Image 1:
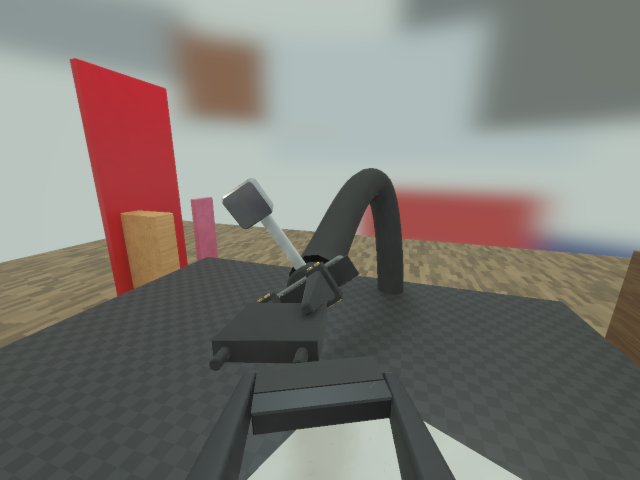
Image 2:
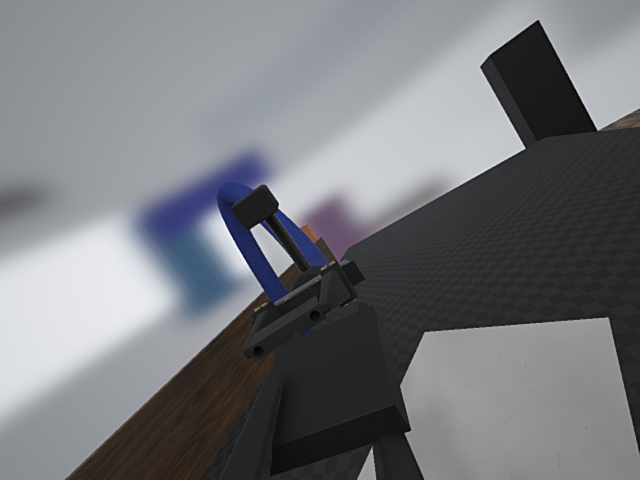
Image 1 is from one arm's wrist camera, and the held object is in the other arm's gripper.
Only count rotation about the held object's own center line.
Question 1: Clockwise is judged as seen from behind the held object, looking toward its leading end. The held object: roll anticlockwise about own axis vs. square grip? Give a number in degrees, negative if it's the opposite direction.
30

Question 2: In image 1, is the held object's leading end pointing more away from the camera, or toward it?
Toward
